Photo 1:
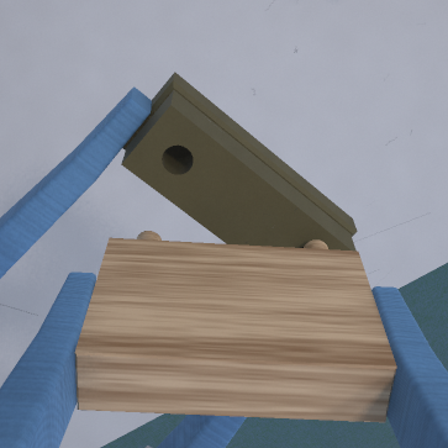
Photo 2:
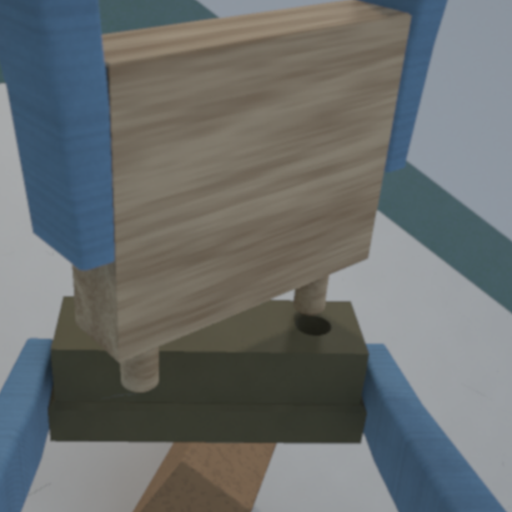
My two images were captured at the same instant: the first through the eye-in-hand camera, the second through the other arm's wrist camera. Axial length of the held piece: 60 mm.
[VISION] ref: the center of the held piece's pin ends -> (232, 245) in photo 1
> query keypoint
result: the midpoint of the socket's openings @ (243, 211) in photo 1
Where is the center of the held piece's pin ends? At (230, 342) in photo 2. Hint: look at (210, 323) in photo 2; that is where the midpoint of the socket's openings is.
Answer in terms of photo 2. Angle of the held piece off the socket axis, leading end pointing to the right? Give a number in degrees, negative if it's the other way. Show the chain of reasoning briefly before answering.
Leading end at (230, 342)
50 mm back along its center line: (247, 91)
If it were straight, that would be at (248, 90)
The difference has a component of 0.9 px to the left
At about 6.17 px/mm, that's 0.9 / 6.17 = 0.1 mm
Its tail end leans asin(0.1 / 50) = 0° that way
Final answer: 0
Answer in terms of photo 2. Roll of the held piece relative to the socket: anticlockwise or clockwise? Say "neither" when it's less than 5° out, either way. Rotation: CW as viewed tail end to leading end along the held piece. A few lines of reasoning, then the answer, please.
Across its leading end, its midline runs from (124, 389) to (319, 303)
Matched to the socket, that would run from (103, 340) to (355, 344)
So it's rolled about 37° anticlockwise
Final answer: Anticlockwise
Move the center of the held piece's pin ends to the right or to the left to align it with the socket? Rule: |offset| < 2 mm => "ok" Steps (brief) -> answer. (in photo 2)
Leading end at (230, 342), socket at (210, 323)
Gap along the axis ≈ 1.5 mm
Pushed straight in, it lands at (230, 348)
Its miss has a component of 21.5 px to the right
Scale that way ≈ 4.89 px/mm
Offset = 21.5 / 4.89 = 4.4 mm
Final answer: Left
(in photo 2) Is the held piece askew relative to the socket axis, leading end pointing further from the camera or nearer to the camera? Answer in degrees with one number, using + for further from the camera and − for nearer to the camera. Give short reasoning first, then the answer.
Leading end at (230, 342)
50 mm back along its center line: (247, 91)
If it were straight, that would be at (248, 90)
The difference has a component of 0.5 px nearer to the camera
At about 1.86 px/mm, that's 0.5 / 1.86 = 0.3 mm
Its tail end leans asin(0.3 / 50) = 0° that way
Final answer: 0
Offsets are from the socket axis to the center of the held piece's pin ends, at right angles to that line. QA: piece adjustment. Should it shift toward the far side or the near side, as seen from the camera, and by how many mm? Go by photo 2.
Far side, 8.5 mm
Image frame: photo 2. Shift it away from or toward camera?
Away
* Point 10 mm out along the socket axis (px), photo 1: (244, 228)
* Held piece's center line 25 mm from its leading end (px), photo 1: (233, 295)
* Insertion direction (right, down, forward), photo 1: [-0.03, -0.47, 0.88]
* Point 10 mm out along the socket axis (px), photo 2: (212, 282)
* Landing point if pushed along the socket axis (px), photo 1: (232, 243)
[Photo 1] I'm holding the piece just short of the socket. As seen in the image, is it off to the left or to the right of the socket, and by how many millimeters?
To the left, 3.3 mm
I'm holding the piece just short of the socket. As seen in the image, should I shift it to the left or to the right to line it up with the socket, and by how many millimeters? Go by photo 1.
To the right, 3.3 mm
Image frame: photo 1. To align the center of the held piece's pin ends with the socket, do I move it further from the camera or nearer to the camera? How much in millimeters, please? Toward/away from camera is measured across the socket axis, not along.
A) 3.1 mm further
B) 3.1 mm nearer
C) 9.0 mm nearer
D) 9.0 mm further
C
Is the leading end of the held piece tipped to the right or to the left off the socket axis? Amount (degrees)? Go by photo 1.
0°
